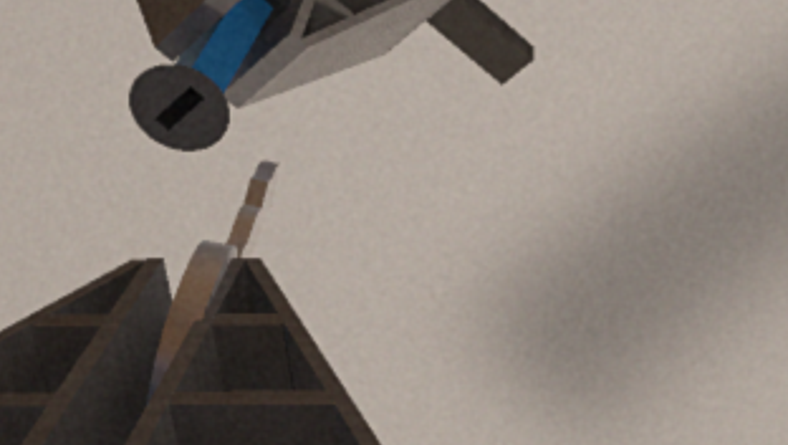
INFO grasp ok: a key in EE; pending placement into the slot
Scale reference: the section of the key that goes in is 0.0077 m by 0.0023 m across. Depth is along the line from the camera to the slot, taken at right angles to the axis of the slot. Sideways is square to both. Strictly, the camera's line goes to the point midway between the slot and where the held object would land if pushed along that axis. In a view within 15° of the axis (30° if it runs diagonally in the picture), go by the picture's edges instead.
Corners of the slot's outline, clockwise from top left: x=154, y=118, x=190, y=85, x=205, y=98, x=168, y=130
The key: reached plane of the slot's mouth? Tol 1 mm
No
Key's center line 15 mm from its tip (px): x=243, y=234
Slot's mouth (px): x=179, y=108
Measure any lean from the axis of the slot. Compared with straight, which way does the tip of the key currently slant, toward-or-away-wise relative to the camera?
Away from the camera
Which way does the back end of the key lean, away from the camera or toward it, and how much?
Toward the camera, 3 degrees.
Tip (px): x=270, y=169
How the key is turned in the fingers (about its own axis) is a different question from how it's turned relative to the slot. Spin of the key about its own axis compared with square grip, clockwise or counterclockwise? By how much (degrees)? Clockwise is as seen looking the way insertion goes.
Clockwise, 15 degrees
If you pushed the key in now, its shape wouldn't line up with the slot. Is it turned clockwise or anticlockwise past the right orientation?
It's turned anticlockwise past it.
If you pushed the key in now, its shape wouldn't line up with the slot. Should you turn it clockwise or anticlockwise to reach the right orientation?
Turn it clockwise.
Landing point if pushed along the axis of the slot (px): x=288, y=129
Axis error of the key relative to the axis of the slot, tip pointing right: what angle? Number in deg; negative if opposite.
-1
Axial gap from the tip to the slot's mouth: 10 mm
